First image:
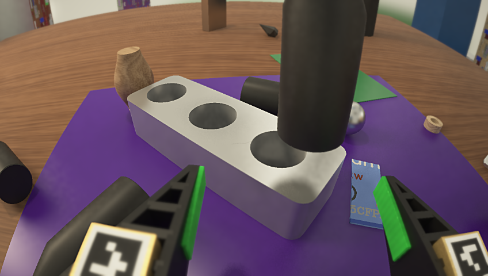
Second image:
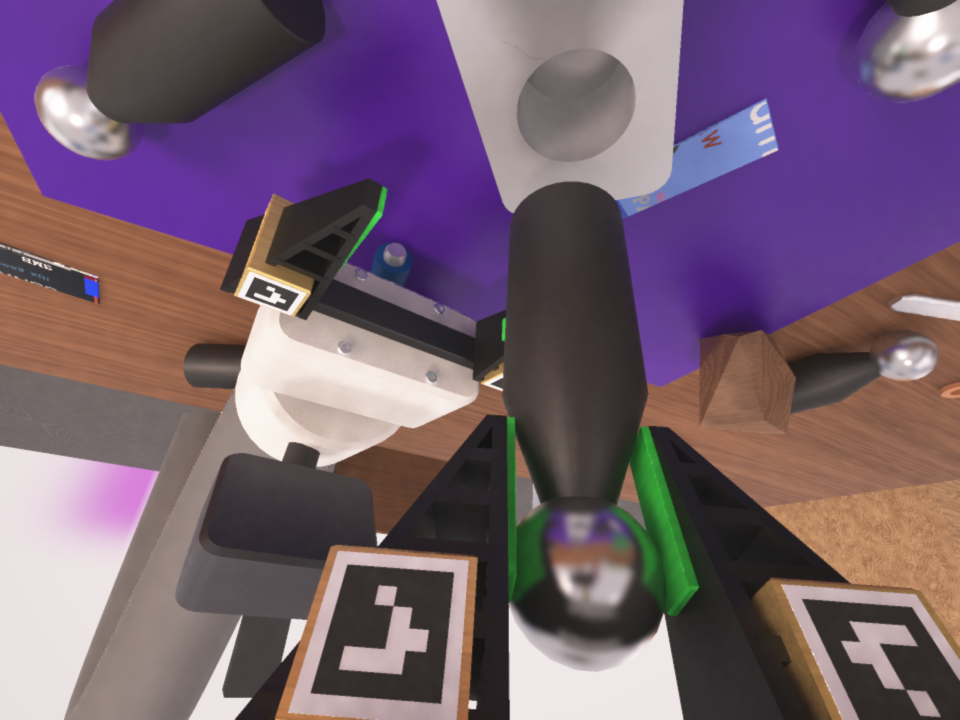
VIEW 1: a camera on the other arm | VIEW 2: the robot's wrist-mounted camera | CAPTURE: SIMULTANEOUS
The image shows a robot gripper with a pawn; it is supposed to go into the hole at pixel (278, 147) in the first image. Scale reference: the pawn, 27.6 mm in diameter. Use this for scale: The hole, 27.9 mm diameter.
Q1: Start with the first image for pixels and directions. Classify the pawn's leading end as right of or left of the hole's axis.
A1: right
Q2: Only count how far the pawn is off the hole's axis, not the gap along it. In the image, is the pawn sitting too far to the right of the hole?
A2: Yes
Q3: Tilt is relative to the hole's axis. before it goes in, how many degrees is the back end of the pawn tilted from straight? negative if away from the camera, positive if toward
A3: -2.3°
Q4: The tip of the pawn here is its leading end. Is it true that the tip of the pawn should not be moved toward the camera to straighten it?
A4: Yes
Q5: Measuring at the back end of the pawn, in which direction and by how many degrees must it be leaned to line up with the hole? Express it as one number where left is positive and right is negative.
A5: -2.6°
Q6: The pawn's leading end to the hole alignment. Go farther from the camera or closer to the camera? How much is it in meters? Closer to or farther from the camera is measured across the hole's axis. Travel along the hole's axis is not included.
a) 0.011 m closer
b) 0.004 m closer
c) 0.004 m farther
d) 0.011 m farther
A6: d
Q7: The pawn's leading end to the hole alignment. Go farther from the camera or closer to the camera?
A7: farther
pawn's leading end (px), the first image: [310, 132]
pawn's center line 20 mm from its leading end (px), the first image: [317, 86]
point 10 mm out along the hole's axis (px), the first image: [280, 131]
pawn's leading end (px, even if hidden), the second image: [564, 227]
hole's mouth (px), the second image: [574, 111]
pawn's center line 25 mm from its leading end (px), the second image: [568, 305]
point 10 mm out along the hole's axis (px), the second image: [576, 138]
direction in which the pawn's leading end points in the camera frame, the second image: [0.07, -0.84, 0.53]
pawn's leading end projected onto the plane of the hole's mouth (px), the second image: [563, 172]
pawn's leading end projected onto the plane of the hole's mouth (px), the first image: [302, 168]
